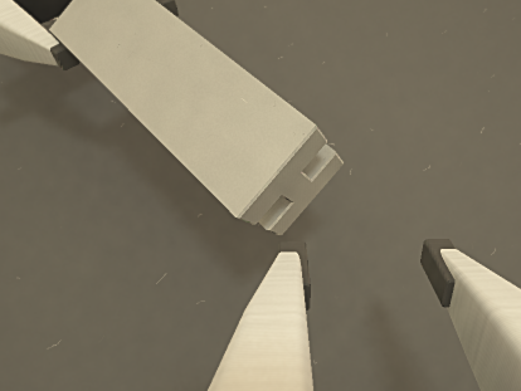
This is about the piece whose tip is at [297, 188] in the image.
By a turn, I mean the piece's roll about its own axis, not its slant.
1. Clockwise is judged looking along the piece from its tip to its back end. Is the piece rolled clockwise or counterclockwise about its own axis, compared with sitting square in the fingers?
Counterclockwise

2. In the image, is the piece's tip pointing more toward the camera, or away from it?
Toward

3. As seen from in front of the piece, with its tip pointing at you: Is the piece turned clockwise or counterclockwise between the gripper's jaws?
Counterclockwise

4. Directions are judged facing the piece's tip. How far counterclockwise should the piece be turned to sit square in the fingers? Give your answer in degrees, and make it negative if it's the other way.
-30

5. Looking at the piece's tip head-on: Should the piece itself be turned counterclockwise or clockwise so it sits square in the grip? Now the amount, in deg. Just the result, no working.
Clockwise, 30°
